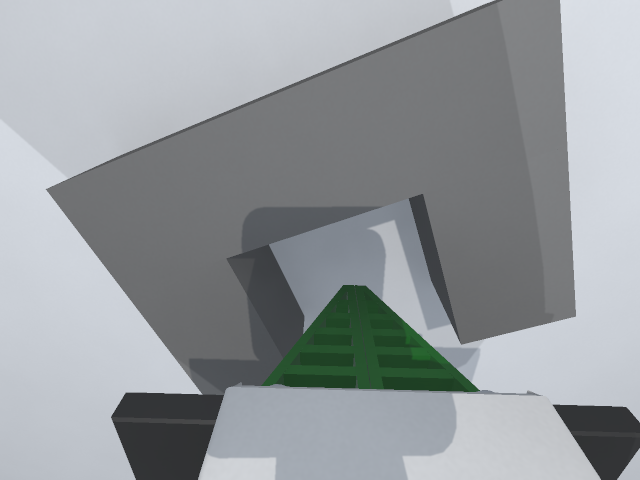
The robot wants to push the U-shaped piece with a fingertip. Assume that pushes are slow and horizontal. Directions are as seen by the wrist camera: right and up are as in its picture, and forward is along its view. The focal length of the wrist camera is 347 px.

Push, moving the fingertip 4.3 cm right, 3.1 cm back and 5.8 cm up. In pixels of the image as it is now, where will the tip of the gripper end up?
(554, 61)

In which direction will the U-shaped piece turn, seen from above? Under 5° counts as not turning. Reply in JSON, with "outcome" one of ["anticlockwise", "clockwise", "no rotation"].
{"outcome": "anticlockwise"}
